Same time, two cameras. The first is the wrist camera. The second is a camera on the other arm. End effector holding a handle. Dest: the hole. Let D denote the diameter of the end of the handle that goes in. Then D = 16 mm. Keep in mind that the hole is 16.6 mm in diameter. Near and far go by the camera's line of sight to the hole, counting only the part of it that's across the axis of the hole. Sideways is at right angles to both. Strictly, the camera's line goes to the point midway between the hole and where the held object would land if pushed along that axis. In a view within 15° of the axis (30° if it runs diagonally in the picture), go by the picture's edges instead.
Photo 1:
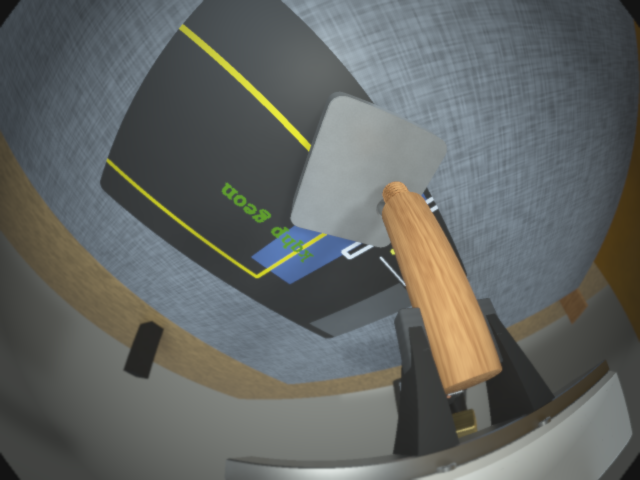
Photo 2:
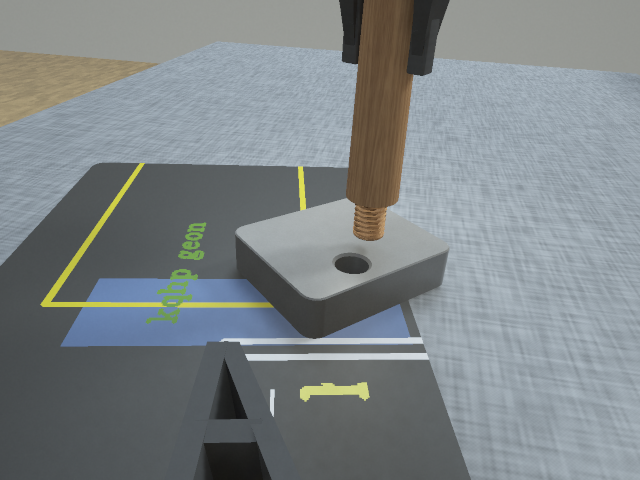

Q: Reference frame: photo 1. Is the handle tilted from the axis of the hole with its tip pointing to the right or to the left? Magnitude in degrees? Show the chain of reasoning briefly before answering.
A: Tip at (394, 192)
50 mm back along its center line: (422, 251)
If it were straight, that would be at (422, 251)
The difference has a component of 0.0 px to the left
At about 2.24 px/mm, that's 0.0 / 2.24 = 0.0 mm
Its back end leans asin(0.0 / 50) = 0° that way
Final answer: 0°

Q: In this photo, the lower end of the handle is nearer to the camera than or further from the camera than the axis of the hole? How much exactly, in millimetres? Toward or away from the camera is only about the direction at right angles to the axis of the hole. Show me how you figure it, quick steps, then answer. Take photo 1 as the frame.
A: Photo 1: tip at (394, 192), hole at (390, 208)
Photo 2: tip at (368, 233), hole at (352, 263)
Let g be the gap along the axis, d the offset away from photo 1's camera, and s the offset to the right in photo 1
s ≈ 6.9 mm
In photo 1 it looks -7.6 mm out along the axis: 0.61 g + 0.79 d - 0.03 s = -7.6
In photo 2 it looks 15.3 mm out along the axis: 0.85 g - 0.53 d + 0.01 s = 15.3
Solving: g = 8.2 mm, d = -15.7 mm
Final answer: Nearer, 15.7 mm
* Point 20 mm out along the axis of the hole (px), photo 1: (398, 227)
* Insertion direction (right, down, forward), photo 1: [-0.01, -0.66, 0.75]
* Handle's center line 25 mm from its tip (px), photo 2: (373, 187)
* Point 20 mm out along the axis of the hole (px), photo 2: (355, 226)
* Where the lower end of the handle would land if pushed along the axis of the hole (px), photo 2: (366, 247)
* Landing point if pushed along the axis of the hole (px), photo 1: (391, 185)

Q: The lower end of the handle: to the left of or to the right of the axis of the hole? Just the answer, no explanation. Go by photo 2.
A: Right

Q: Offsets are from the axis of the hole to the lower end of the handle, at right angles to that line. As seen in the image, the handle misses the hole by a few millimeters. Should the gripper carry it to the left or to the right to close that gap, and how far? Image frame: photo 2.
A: To the left, 6.4 mm
